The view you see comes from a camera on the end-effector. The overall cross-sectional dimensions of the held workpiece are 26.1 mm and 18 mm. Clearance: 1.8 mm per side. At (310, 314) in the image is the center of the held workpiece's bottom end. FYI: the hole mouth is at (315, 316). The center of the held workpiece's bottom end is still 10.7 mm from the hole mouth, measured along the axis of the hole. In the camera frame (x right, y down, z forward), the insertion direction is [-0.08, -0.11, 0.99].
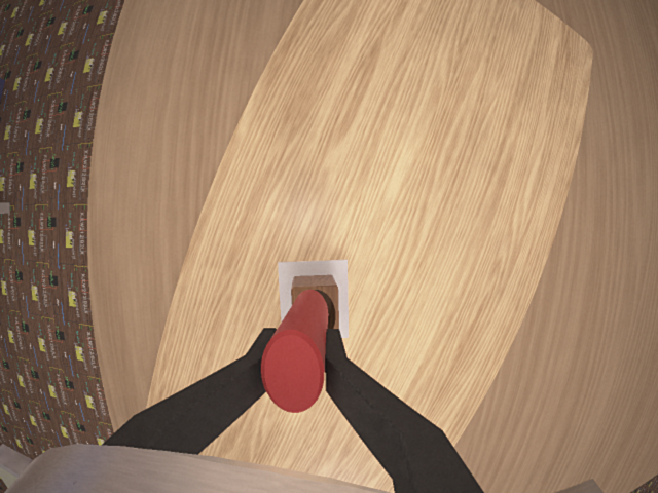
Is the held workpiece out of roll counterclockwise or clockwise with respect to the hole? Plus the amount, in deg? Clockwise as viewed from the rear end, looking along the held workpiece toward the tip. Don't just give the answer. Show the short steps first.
Across its tip, its midline runs from (295, 314) to (325, 314)
Matched to the hole, that would run from (295, 314) to (325, 313)
So it's rolled about 2° clockwise
Answer: clockwise, 2°

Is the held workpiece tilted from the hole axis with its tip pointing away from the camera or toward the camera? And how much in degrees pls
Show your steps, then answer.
If it were straight, the held workpiece would be seen about 17° from end-on
It's seen about 13° from end-on
Its rear end leans 17 - 13 = 4° toward the camera, so its tip points away from the camera
Answer: away, 4°

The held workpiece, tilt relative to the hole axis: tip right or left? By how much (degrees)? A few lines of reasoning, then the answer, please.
Tip at (310, 314)
50 mm back along its center line: (301, 344)
If it were straight, that would be at (313, 353)
The difference has a component of 10.7 px left
At about 2.77 px/mm, that's 10.7 / 2.77 = 3.9 mm
Its rear end leans asin(3.9 / 50) = 4° that way, so its tip points right
Answer: right, 4°

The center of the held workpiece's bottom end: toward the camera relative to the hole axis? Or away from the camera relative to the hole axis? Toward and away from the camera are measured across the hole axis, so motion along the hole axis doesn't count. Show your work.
Tip at (310, 314), hole at (315, 316)
Gap along the axis ≈ 10.7 mm
Pushed straight in, it lands at (310, 308)
Its miss has a component of 8.0 px toward the camera
Scale that way ≈ 1.77 px/mm
Offset = 8.0 / 1.77 = 4.5 mm
Answer: toward

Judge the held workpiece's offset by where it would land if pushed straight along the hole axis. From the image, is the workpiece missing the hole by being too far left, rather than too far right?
Yes

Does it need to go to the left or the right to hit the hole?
right

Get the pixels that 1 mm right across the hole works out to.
1.9

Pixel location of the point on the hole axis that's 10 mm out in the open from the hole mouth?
(316, 321)

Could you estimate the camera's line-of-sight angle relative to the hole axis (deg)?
17°

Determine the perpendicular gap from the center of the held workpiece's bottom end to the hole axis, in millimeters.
5.3 mm
